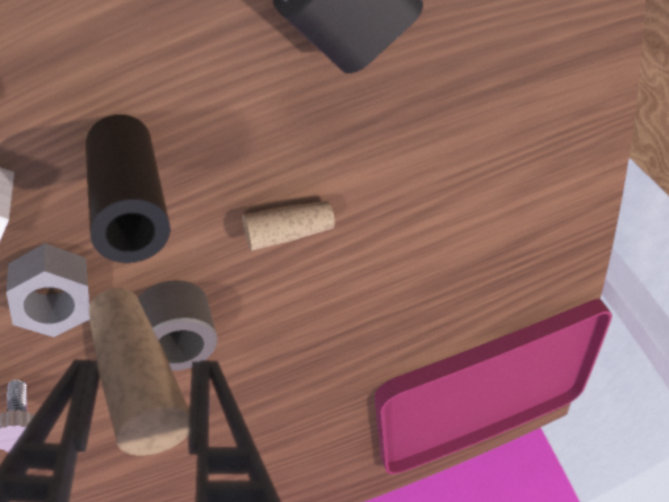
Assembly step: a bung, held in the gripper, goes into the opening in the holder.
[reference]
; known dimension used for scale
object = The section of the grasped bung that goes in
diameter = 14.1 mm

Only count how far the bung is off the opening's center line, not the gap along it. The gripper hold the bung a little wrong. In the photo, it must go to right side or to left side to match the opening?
Right side
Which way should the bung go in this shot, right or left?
It should go right.
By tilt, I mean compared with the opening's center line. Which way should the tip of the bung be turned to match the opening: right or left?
Right
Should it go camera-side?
No.
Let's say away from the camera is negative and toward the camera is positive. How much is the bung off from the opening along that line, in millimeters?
+13.0 mm
